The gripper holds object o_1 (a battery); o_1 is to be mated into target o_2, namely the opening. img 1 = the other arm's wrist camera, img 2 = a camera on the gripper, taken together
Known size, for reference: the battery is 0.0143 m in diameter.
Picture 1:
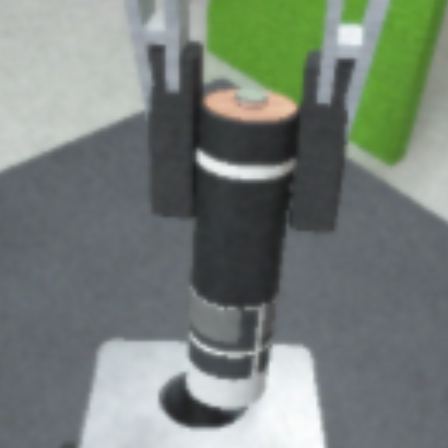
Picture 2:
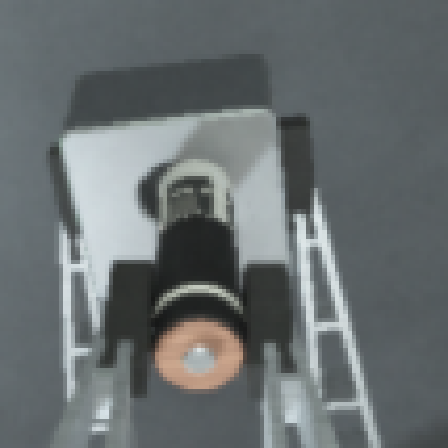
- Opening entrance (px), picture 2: [177, 196]
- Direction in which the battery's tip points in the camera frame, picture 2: [-0.03, -0.48, 0.88]
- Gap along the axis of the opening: 1.8 mm
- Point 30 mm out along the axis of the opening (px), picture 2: [172, 290]
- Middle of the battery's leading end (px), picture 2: [195, 191]
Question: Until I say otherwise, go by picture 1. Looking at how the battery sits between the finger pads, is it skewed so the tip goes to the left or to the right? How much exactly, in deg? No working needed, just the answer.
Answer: 1° left
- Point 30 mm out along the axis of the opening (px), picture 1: [208, 252]
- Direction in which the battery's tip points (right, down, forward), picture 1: [-0.06, 0.80, 0.59]
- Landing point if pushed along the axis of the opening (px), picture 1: [226, 392]
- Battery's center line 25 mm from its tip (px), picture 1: [237, 261]
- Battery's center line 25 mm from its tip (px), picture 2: [197, 262]
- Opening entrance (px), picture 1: [203, 398]
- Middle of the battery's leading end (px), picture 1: [226, 384]
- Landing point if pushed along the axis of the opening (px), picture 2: [195, 186]
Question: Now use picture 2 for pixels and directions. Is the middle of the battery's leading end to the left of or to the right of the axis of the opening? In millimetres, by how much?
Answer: 3.6 mm right
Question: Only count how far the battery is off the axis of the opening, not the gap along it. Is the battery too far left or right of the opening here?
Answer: right
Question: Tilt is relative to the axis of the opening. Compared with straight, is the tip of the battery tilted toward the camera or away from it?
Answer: The tip is tilted 3° away from the camera.
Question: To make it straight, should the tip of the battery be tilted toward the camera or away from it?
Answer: The tip should be tilted 3° toward the camera.
